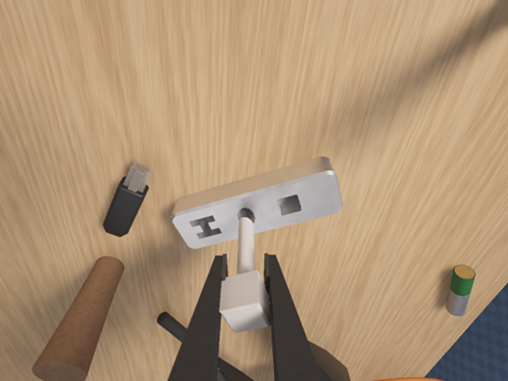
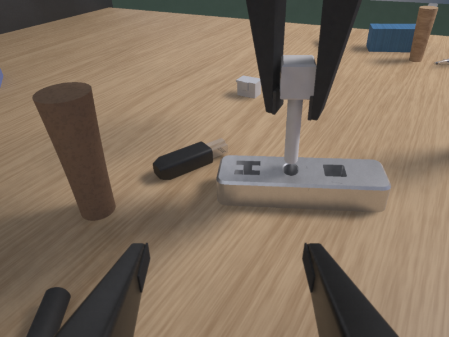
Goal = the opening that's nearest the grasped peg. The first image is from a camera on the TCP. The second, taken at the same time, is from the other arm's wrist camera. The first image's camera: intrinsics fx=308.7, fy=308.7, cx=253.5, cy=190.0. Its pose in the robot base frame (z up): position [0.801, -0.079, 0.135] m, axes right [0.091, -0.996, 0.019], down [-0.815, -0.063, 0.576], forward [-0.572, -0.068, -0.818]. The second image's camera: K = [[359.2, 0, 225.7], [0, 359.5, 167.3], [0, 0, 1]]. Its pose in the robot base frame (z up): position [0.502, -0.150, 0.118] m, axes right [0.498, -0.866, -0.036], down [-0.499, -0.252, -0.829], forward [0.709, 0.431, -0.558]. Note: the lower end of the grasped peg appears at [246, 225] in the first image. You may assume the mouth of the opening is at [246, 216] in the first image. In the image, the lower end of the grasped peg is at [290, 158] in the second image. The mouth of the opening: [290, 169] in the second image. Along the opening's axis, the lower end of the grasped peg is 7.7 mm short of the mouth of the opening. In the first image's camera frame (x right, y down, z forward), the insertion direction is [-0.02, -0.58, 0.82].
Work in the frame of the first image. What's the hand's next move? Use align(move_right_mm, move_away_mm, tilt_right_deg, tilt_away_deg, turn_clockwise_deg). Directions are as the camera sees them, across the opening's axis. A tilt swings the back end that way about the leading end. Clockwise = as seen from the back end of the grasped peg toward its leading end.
align(0.3, -0.1, 0, 0, 0)
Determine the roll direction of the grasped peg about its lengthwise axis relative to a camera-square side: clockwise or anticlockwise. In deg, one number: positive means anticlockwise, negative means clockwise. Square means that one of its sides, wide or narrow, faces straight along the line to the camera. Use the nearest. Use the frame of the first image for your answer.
19
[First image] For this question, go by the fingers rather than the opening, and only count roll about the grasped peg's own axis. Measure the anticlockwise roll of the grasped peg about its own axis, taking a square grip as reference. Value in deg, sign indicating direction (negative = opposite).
18
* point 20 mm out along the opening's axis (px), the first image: [246, 239]
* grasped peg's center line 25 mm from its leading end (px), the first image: [245, 257]
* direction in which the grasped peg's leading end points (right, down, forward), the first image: [-0.02, -0.58, 0.82]
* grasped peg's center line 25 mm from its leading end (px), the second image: [293, 121]
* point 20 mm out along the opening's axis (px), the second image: [292, 141]
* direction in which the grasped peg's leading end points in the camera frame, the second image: [0.04, 0.83, 0.56]
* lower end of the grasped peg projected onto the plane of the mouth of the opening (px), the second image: [290, 169]
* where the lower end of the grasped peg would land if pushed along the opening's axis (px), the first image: [246, 216]
